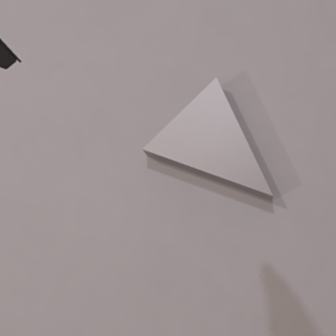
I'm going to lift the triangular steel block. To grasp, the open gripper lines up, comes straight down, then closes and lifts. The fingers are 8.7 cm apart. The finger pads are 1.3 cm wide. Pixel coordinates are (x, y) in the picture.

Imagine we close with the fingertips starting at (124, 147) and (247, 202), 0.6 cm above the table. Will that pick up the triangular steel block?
No.
